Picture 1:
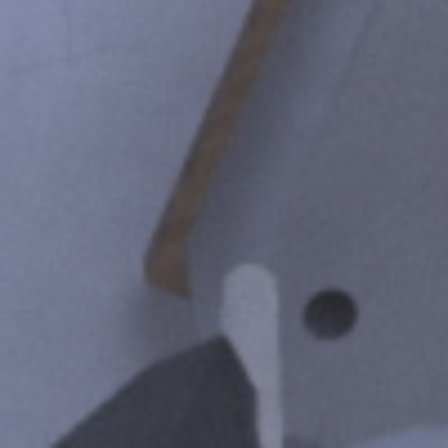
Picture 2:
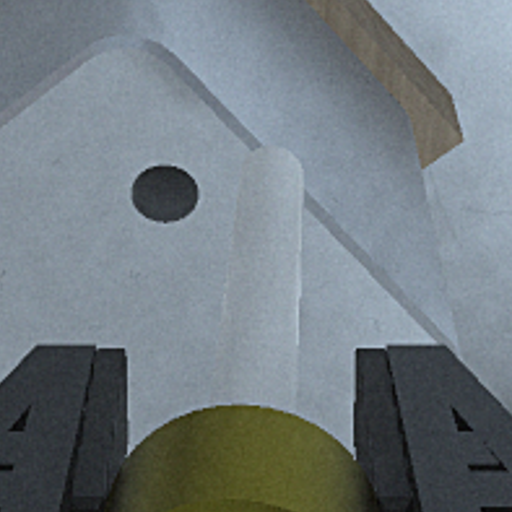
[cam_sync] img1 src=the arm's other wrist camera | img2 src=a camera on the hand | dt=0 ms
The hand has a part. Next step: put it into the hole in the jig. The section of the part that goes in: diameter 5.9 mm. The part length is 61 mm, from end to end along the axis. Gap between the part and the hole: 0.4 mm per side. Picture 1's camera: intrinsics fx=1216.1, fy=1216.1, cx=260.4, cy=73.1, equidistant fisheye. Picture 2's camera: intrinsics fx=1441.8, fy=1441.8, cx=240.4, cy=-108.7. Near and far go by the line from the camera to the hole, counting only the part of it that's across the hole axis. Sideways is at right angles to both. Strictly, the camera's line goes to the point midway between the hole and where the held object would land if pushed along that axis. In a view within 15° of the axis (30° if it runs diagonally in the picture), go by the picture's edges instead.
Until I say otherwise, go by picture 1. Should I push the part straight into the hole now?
No. Tilt the part's rear end 9° to the right and 4° toward the viewer, pivoting on its leading end. Shift the part 7 mm to the right and 10 mm away from the viewer. Then push it straight in.
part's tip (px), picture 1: (250,286)
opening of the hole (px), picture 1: (330,315)
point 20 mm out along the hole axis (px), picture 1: (364,383)
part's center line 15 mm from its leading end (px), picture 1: (249,352)
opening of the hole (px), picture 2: (164,194)
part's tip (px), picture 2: (271,173)
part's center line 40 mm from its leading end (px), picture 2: (252,414)
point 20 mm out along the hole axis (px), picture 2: (153,323)
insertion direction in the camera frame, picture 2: [0.00, -0.36, 0.93]
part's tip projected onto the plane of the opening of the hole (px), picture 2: (270,138)
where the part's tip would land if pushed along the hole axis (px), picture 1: (243,268)
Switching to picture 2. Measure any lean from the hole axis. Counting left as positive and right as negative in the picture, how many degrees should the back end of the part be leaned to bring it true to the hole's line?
-3°
